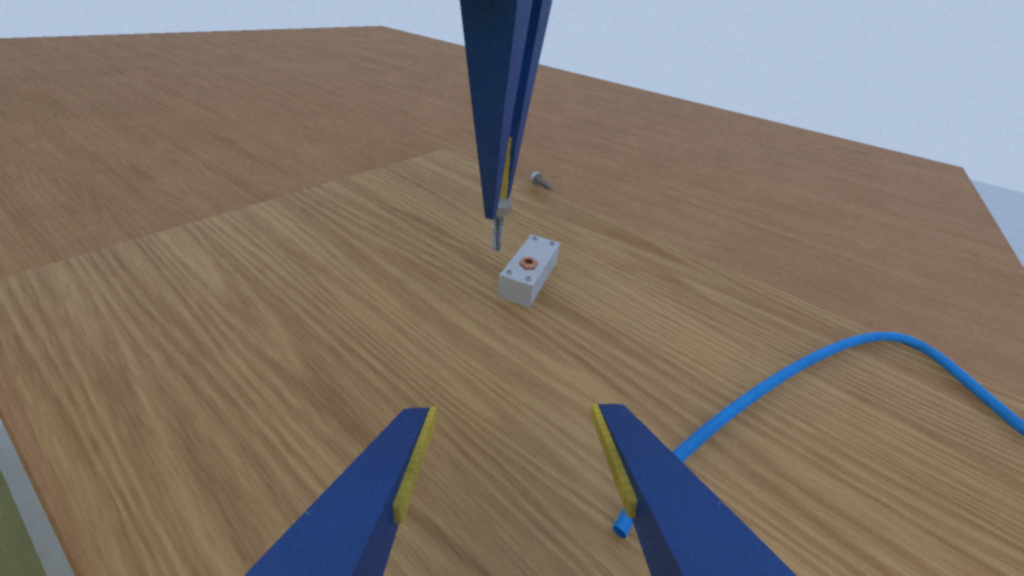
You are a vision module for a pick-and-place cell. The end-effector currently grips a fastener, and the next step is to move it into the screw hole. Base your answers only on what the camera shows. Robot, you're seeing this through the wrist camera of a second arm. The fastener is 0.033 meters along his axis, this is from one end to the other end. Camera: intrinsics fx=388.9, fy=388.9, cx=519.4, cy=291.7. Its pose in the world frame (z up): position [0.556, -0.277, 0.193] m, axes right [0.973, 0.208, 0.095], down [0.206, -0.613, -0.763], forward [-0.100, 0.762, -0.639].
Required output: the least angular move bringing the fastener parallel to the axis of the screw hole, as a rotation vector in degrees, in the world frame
[0, 0, 0]

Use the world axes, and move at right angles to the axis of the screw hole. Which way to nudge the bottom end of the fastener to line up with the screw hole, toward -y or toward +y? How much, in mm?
+y, 36.6 mm

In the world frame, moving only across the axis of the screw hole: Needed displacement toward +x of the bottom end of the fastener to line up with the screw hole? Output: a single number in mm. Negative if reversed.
17.3
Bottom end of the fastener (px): (496, 249)
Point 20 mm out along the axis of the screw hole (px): (531, 238)

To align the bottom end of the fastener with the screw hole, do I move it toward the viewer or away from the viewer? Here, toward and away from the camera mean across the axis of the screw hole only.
Away

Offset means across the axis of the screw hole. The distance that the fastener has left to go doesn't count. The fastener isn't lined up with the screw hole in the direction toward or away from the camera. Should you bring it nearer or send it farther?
Farther
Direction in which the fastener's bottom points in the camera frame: [-0.10, 0.76, 0.64]
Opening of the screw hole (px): (528, 261)

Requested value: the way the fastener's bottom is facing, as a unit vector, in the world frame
[0.00, 0.00, -1.00]
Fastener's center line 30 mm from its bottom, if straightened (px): (499, 206)
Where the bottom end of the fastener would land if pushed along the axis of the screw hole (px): (494, 285)

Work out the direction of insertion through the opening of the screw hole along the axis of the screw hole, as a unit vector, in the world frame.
[0.00, 0.00, -1.00]
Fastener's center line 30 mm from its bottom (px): (499, 206)
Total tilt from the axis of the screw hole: 0 degrees
